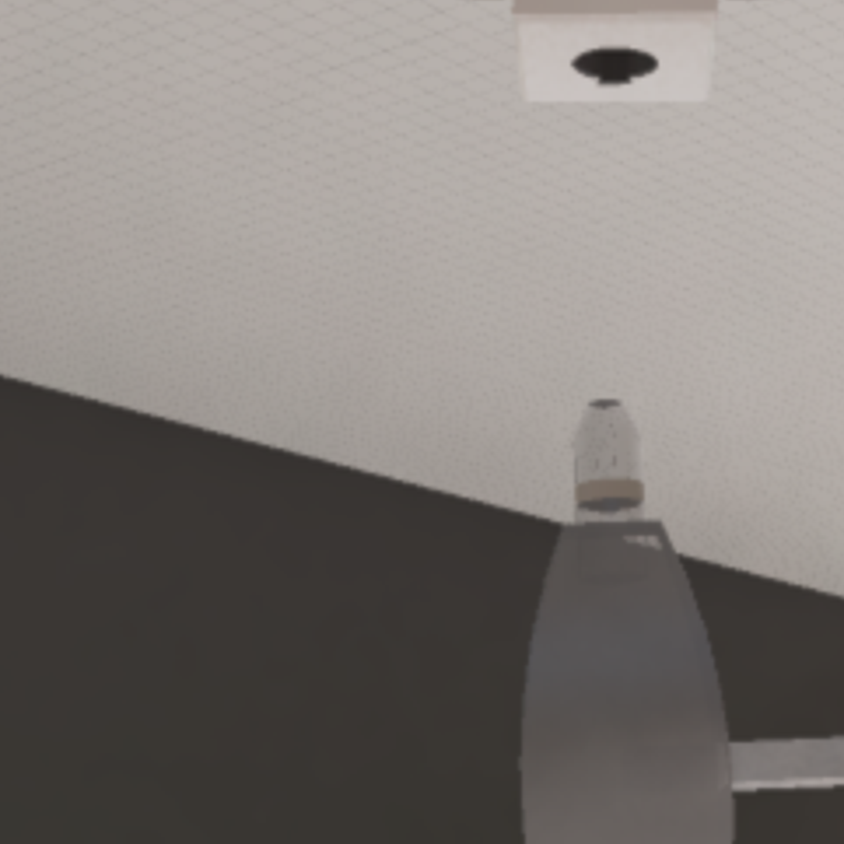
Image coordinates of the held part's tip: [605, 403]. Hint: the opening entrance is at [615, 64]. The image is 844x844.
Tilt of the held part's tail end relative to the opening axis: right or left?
right
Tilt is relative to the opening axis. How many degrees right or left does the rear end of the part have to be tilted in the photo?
3° left.
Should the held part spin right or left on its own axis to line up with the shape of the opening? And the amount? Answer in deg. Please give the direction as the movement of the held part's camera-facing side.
left, 2°
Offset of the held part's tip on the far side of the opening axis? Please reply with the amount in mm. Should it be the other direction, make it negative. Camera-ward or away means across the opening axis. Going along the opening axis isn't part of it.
3.4
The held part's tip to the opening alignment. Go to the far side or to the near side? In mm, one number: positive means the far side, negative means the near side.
-3.4
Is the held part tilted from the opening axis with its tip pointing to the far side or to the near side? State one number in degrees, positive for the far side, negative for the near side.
0
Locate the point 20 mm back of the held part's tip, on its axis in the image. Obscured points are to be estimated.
[620, 728]
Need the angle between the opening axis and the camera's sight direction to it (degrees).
69°
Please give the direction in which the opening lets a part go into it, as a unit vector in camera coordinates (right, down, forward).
[0.00, -1.00, 0.05]
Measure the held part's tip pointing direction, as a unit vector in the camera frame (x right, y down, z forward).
[-0.05, -1.00, 0.05]
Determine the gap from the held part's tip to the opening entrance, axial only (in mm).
19.8 mm
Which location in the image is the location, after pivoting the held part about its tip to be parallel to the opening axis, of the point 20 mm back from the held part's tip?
[605, 729]
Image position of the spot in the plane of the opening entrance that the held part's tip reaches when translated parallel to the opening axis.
[605, 85]
